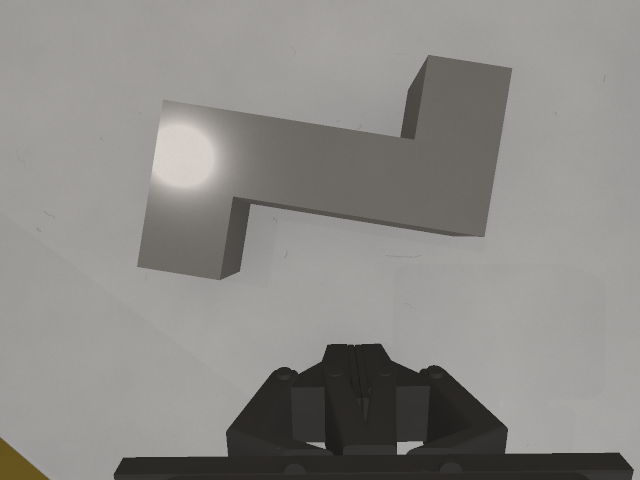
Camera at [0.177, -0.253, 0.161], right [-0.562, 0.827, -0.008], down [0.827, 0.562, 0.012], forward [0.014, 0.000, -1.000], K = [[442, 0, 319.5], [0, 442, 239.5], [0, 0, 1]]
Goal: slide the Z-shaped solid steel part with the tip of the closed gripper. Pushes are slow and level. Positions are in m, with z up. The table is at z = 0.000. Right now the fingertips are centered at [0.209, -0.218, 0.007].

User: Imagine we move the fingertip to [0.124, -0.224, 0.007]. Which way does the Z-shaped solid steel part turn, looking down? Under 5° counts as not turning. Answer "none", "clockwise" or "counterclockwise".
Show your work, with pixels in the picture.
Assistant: The push goes from [354, 368] to [479, 157].
In the picture, it goes mostly up.
The center of mass is at [323, 175].
The push's line passes right of the center of mass.
Pushing up, right of the center of mass, turns it counterclockwise.
Answer: counterclockwise

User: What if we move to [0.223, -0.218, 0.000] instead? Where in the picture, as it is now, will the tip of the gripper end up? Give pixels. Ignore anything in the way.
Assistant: [331, 393]

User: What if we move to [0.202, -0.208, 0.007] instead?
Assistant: [390, 367]

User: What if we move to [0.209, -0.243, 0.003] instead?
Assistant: [295, 325]
